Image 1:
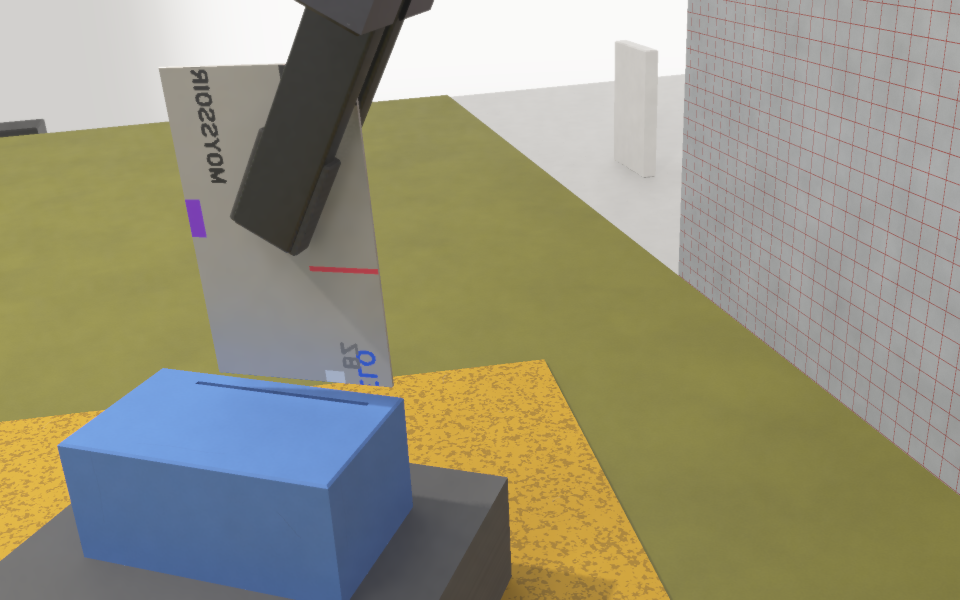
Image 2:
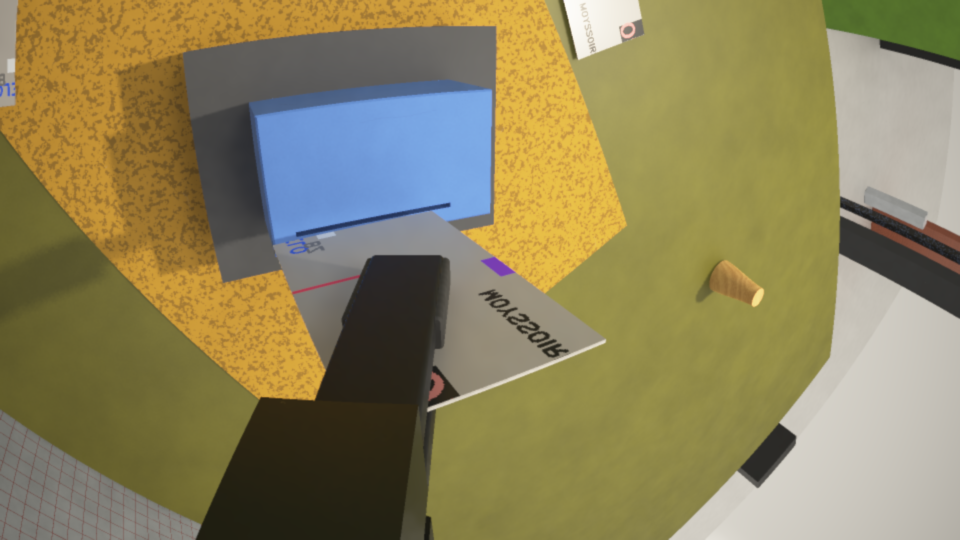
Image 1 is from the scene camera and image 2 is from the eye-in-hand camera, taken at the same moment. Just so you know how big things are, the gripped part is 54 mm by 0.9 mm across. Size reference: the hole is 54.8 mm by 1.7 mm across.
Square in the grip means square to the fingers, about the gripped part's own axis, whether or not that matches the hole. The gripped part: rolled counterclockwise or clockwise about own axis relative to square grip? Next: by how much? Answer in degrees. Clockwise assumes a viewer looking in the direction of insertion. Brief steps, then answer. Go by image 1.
Across its tip, its midline runs from [224, 372] to [388, 386]
Square in the fingers, that would run from [224, 372] to [388, 386]
So it's rolled about 0°
So: 0°
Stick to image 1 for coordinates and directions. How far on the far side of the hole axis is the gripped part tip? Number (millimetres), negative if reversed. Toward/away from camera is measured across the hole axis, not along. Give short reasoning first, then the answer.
Image 1: tip at [304, 379], hole at [279, 393]
Image 2: tip at [355, 227], hole at [376, 218]
Let g be the gap along the axis, d the offset away from image 1's camera, and s the offset to the right in image 1
s ≈ 7.1 mm
In image 1 it looks 2.8 mm out along the axis: 0.89 g + 0.45 d - 0.01 s = 2.8
In image 2 it looks -2.3 mm out along the axis: 0.44 g + 0.9 d - 0.03 s = -2.3
Solving: g = 5.8 mm, d = -5.2 mm
So: -5.2
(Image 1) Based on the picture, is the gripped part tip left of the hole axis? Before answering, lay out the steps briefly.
Tip at [304, 379], hole at [279, 393]
Gap along the axis ≈ 5.7 mm
Pushed straight in, it lands at [306, 397]
Its miss has a component of 25.8 px right
Scale that way ≈ 3.63 px/mm
Offset = 25.8 / 3.63 = 7.1 mm
So: no
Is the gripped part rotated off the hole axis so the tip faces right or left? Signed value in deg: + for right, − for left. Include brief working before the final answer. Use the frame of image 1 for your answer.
Tip at [304, 379]
50 mm back along its center line: [275, 205]
If it were straight, that would be at [281, 205]
The difference has a component of 6.1 px left
At about 3.95 px/mm, that's 6.1 / 3.95 = 1.5 mm
Its back end leans asin(1.5 / 50) = 2° that way, so its tip points right
So: 2
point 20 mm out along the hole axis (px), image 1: [270, 328]
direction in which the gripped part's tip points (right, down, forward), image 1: [0.08, 0.92, 0.38]
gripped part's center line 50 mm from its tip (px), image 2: [417, 298]
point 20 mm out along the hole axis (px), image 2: [395, 240]
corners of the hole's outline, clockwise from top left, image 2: [297, 231], [448, 202], [448, 207], [298, 236]
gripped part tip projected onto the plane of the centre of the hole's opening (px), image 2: [350, 221]
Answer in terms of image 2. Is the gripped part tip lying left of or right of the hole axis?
left
